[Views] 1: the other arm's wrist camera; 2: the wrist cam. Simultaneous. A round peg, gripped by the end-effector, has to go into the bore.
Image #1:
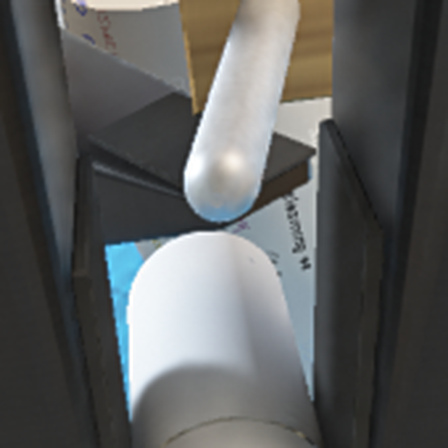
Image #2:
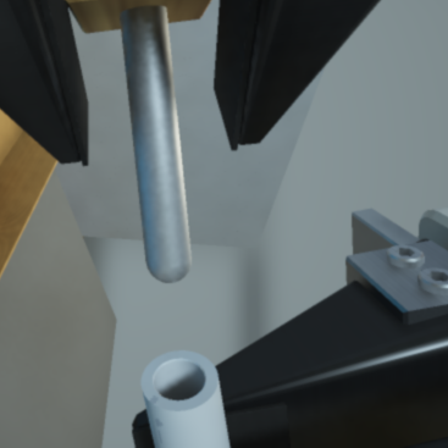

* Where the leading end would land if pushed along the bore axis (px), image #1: (232, 283)
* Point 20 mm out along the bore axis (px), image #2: (151, 240)
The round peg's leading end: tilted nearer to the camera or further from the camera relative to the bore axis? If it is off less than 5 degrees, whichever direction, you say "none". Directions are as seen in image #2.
Nearer
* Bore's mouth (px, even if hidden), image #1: (205, 307)
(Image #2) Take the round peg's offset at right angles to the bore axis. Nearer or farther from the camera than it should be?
farther
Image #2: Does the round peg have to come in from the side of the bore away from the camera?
Yes
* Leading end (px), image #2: (170, 281)
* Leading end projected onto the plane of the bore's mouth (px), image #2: (186, 366)
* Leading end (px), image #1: (216, 200)
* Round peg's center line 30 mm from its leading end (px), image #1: (264, 27)
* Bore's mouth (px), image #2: (178, 378)
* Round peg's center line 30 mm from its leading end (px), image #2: (145, 37)
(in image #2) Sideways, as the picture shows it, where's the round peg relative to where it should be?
Too far right
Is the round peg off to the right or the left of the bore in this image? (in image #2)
The right
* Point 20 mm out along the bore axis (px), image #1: (188, 185)
